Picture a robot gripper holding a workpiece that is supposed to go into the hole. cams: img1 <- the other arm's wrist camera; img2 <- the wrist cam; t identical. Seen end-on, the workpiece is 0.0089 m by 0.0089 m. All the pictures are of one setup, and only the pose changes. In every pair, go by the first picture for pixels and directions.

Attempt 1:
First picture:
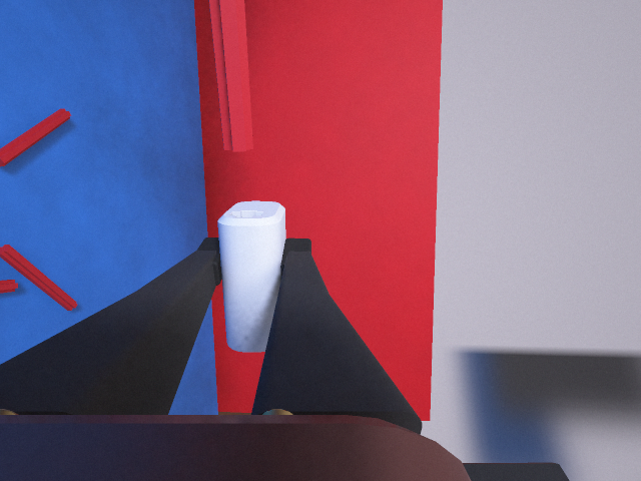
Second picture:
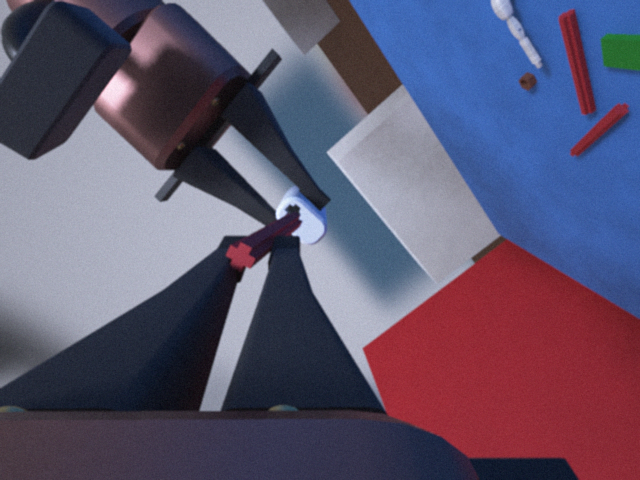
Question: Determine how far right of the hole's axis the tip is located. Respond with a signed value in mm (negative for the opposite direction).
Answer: -1.4
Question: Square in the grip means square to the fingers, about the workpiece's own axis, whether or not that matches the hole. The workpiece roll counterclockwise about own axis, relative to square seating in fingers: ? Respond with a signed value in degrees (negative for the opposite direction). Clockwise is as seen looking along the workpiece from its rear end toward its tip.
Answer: -27.5
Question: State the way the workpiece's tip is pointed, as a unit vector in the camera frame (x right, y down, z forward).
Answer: [-0.03, 0.89, 0.46]

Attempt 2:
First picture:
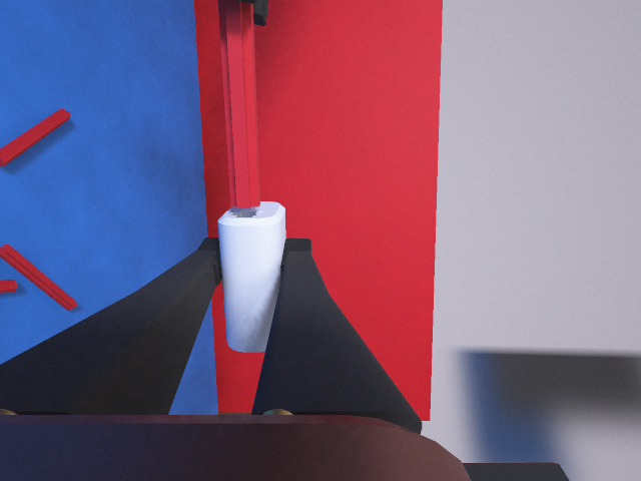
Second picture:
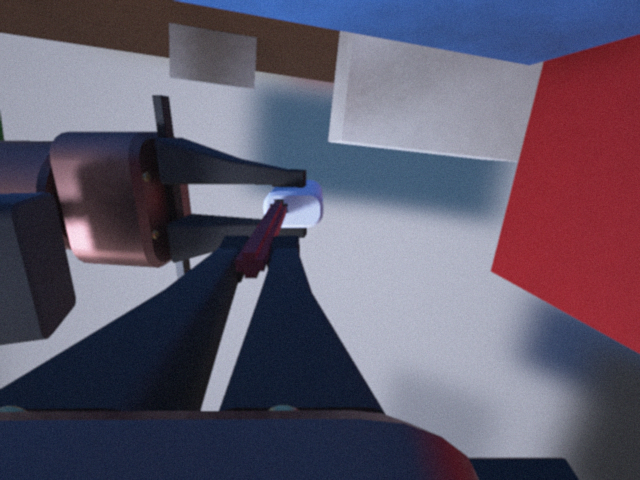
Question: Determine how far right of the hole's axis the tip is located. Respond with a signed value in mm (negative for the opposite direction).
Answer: 0.0
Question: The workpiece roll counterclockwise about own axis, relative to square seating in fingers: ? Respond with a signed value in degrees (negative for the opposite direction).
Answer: 0.0
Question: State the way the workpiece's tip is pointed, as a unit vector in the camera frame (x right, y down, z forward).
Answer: [-0.02, 0.96, 0.30]
